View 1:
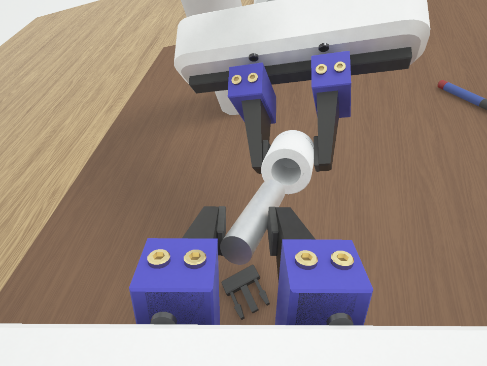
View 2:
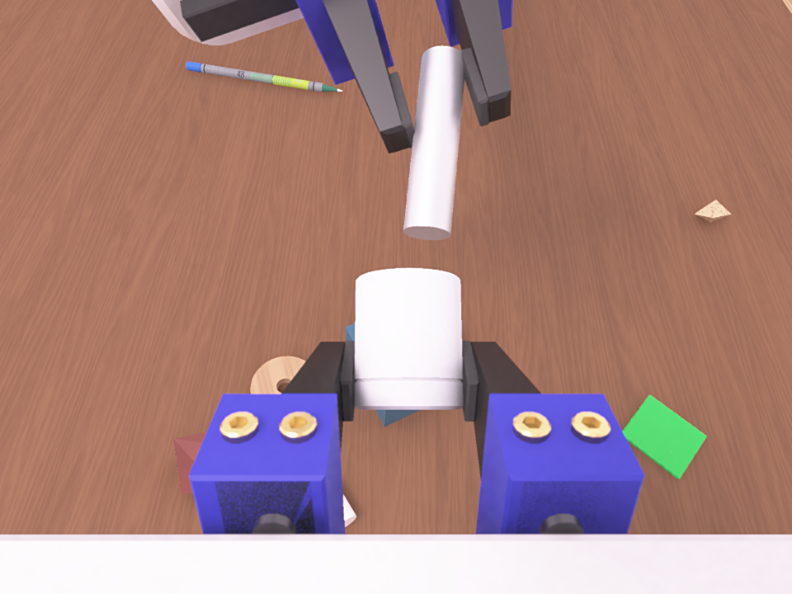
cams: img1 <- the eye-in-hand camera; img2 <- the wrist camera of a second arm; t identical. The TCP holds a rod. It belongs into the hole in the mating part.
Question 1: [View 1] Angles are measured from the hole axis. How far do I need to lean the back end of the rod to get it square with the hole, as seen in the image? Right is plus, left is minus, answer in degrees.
6°
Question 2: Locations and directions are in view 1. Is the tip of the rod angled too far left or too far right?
Too far right
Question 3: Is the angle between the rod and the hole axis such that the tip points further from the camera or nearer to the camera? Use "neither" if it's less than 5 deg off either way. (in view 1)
neither
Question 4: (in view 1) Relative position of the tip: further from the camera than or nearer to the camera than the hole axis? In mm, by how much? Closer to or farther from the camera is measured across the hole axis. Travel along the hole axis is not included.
5.0 mm further
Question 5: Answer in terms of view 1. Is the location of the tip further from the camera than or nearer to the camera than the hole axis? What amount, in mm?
5.0 mm further
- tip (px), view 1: (272, 191)
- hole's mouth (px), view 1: (285, 171)
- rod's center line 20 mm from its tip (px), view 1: (257, 215)
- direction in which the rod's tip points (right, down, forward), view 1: [0.34, -0.41, 0.85]
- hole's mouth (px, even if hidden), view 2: (408, 280)
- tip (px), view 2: (426, 233)
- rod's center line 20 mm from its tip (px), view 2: (435, 148)
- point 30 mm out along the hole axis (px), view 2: (407, 147)
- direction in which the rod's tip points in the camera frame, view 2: [-0.10, 0.98, -0.18]
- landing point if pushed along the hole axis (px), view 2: (427, 283)
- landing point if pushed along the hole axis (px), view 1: (277, 179)
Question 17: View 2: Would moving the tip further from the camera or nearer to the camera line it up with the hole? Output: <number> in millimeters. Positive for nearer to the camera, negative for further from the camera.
3.7
